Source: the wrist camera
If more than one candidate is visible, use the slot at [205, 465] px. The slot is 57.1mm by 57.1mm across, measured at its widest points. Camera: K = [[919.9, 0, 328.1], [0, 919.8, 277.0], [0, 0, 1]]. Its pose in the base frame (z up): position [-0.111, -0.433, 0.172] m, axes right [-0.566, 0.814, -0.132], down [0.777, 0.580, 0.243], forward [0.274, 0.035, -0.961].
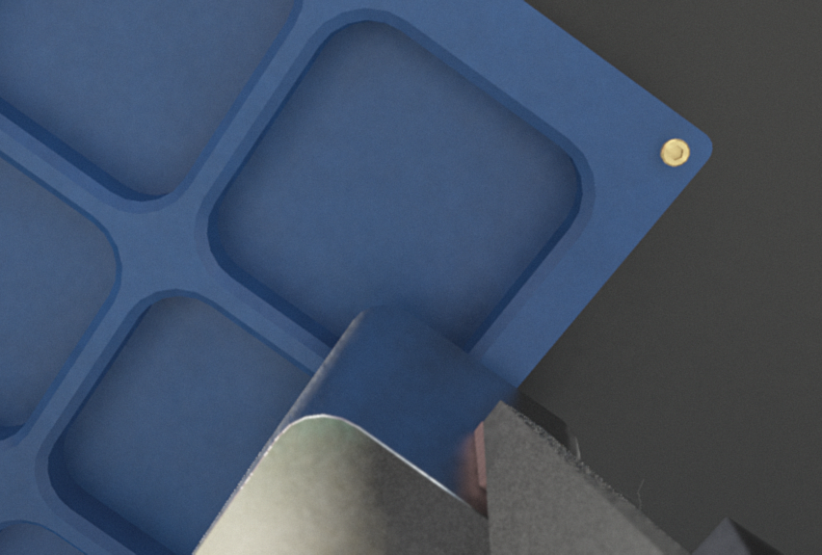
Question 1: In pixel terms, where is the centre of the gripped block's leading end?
(409, 464)

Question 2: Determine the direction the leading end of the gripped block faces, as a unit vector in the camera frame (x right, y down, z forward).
[0.19, -0.21, 0.96]

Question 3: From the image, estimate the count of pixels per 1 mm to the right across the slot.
4.8

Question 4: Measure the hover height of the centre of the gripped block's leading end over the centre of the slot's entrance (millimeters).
1.9

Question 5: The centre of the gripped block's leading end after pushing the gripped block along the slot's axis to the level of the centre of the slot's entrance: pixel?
(409, 459)

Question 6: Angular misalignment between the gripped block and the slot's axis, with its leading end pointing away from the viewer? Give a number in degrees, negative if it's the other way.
1

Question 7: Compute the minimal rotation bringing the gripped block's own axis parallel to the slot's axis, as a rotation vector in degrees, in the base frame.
[-4, 0, 0]

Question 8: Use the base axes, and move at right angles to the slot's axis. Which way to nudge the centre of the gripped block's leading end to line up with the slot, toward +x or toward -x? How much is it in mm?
27.1 mm +x

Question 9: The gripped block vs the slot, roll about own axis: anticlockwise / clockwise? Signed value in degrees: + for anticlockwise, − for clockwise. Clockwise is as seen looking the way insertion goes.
2

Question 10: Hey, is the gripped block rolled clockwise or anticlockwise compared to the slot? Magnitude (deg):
2° anticlockwise

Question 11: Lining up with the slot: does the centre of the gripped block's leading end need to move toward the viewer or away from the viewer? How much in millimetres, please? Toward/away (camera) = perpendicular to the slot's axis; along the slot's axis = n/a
16.8 mm away

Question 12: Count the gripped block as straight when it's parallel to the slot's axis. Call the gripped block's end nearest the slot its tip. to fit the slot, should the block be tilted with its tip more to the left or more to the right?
left

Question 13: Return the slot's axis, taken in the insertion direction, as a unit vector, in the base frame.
[0.00, 0.00, -1.00]

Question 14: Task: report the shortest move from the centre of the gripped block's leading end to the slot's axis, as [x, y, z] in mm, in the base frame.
[27.1, -32.2, 0.0]
